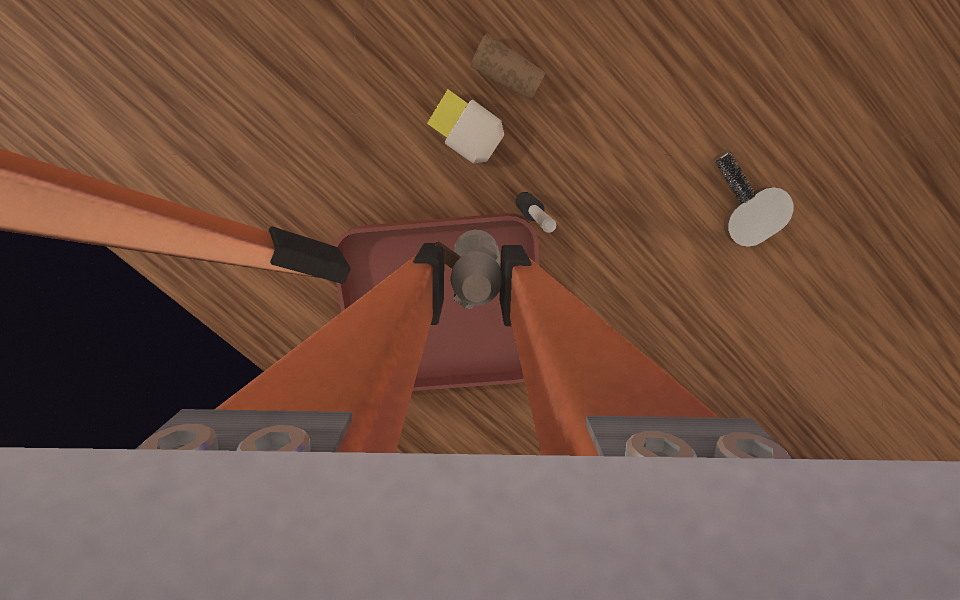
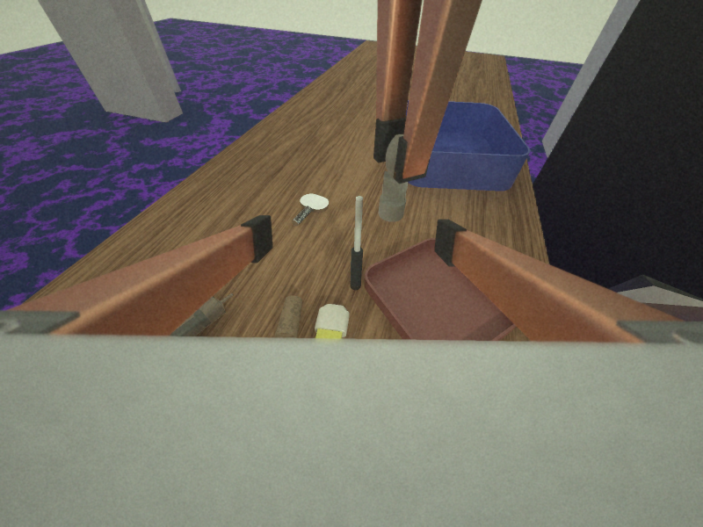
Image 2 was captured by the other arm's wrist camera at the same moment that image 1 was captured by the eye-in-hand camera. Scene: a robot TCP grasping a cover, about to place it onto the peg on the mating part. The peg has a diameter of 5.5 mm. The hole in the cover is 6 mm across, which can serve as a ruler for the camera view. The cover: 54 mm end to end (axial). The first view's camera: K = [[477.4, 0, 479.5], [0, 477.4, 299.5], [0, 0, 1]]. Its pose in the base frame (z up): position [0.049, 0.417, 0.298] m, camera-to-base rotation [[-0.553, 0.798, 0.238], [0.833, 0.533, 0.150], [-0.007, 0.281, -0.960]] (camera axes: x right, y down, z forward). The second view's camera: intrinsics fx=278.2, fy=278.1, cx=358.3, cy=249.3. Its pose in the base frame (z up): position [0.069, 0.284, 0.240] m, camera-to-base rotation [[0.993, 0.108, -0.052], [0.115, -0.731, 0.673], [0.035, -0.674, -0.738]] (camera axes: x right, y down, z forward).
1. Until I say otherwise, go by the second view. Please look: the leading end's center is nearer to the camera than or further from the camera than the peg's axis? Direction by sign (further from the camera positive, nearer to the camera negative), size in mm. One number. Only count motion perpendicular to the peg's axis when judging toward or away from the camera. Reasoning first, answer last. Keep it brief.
Leading end at (390, 213), peg at (359, 197)
Gap along the axis ≈ 2.0 mm
Pushed straight on, it lands at (390, 216)
Its miss has a component of 16.1 px nearer to the camera
Scale that way ≈ 0.88 px/mm
Offset = 16.1 / 0.88 = 18.3 mm
So: -18.3
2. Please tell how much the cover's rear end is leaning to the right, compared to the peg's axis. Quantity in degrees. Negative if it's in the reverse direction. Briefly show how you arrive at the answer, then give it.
Leading end at (390, 213)
20 mm back along its center line: (394, 189)
If it were straight, that would be at (394, 189)
The difference has a component of 0.3 px to the left
At about 1.58 px/mm, that's 0.3 / 1.58 = 0.2 mm
Its rear end leans asin(0.2 / 20) = 1° that way, so its leading end points to the right
So: -1
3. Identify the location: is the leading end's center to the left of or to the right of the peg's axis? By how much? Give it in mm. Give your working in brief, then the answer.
Leading end at (390, 213), peg at (359, 197)
Gap along the axis ≈ 2.0 mm
Pushed straight on, it lands at (390, 216)
Its miss has a component of 32.7 px to the right
Scale that way ≈ 1.39 px/mm
Offset = 32.7 / 1.39 = 23.5 mm
So: 23.5 mm right
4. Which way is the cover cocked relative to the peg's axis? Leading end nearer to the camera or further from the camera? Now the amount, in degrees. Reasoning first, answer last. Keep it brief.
If it were straight, the cover would be seen about 50° from end-on
It's seen about 51° from end-on
Its rear end leans 51 - 50 = 1° further from the camera, so its leading end points nearer to the camera
So: 1° nearer
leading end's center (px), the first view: (476, 252)
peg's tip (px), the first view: (549, 225)
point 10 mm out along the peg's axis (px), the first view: (553, 229)
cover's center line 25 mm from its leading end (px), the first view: (476, 266)
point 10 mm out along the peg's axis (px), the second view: (360, 185)
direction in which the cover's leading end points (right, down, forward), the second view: [-0.03, 0.69, 0.73]
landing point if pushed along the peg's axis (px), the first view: (476, 251)
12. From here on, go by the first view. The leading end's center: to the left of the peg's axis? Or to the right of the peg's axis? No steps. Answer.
left
